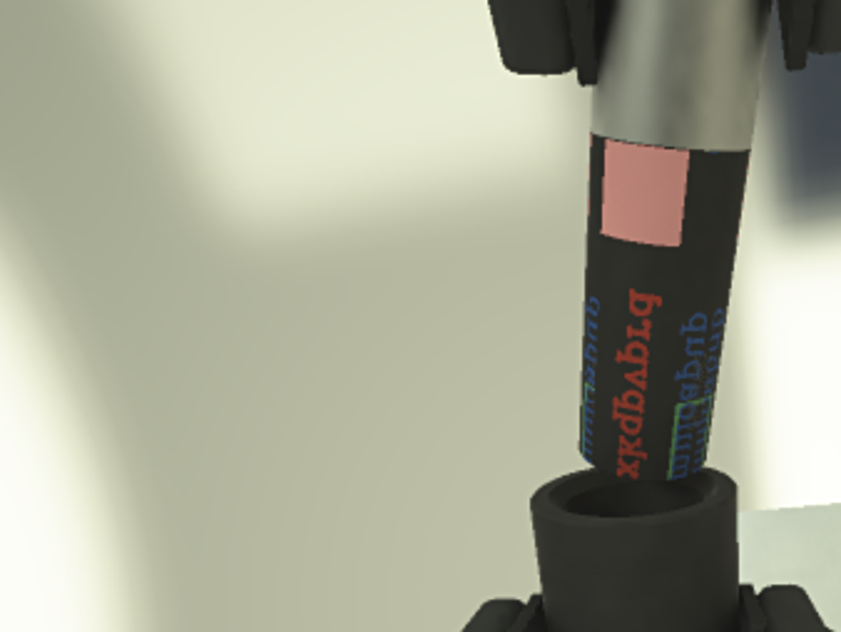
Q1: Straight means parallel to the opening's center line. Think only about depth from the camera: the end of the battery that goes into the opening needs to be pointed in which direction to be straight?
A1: Toward the camera

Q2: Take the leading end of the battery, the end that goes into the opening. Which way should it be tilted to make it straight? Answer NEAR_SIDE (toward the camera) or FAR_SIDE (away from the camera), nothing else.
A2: NEAR_SIDE

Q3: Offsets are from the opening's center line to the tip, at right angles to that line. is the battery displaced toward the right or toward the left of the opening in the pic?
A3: toward the right

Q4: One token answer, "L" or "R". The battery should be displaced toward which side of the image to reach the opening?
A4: L

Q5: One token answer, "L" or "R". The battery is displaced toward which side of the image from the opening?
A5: R

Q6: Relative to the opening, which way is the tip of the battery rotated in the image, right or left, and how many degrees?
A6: Left, 8 degrees

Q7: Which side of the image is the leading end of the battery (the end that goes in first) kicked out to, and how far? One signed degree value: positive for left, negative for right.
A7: 8°

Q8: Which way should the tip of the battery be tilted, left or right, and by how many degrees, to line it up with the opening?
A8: Right, 8 degrees

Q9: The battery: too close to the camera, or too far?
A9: Too far
